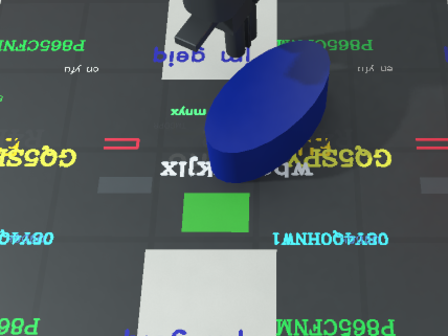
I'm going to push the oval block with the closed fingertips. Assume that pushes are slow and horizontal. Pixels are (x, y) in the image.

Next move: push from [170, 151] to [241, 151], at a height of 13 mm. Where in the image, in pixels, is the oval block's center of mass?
[269, 111]

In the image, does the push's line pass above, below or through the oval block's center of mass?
Below it

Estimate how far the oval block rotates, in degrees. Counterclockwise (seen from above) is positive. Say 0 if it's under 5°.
18
